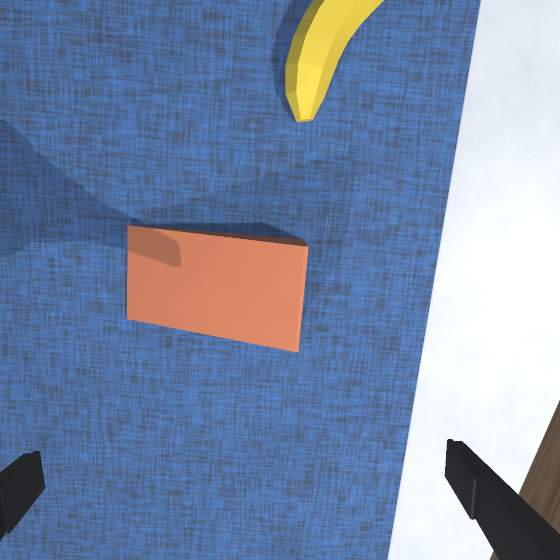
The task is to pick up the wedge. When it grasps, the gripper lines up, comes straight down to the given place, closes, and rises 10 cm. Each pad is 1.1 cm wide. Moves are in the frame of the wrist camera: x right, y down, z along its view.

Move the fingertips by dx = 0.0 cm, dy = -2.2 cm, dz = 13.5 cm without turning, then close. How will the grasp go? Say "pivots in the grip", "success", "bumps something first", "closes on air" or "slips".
slips

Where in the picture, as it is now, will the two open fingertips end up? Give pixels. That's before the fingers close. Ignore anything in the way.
[174, 326] and [352, 321]

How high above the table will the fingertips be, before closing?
1.8 cm

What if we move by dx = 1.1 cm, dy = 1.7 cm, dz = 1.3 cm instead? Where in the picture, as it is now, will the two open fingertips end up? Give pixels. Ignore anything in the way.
[106, 506] and [463, 495]

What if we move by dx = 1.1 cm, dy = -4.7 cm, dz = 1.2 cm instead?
[105, 290] and [467, 281]

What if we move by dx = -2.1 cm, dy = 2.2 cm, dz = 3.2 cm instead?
[35, 491] and [345, 482]

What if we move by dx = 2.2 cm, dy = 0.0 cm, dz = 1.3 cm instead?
[142, 448] and [500, 438]

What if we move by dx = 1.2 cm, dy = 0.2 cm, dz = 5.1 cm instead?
[151, 413] and [424, 405]
